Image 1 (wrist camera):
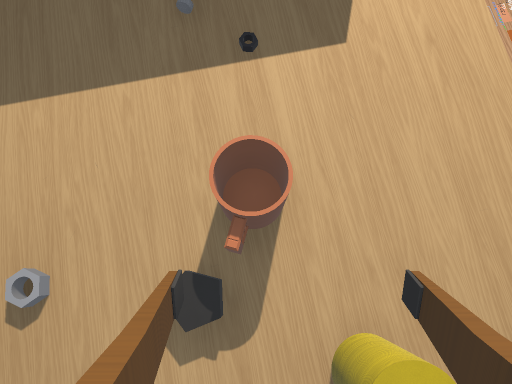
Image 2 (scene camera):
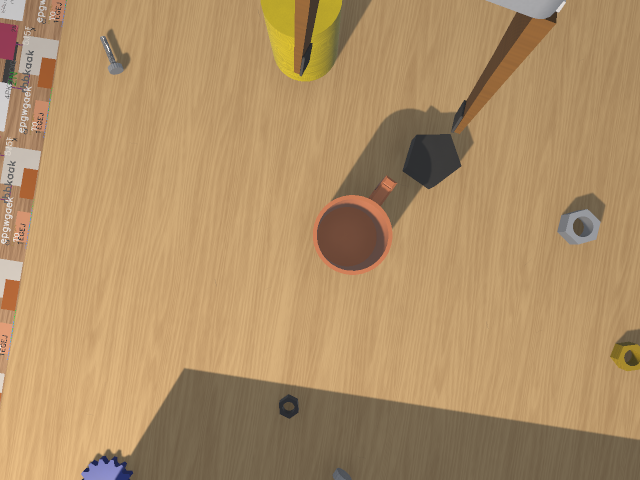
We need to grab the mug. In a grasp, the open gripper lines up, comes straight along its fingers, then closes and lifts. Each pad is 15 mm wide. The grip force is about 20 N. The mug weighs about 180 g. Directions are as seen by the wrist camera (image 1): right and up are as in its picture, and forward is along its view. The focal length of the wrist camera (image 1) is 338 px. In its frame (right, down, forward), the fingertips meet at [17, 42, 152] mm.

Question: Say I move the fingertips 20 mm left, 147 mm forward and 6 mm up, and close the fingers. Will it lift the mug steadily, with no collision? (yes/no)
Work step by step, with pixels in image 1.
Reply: Open fingertips: [196, 231] and [308, 231]
Their height above the table: 54 mm
Way in: clear.
The fingers overlap it by 26 mm from their tips.
Width at the pads: 12 mm
Once gripped, the pads press on it head-on.
Weight: about 180 g
Center of mass: [250, 194]
The pads can hold that.
Answer: yes
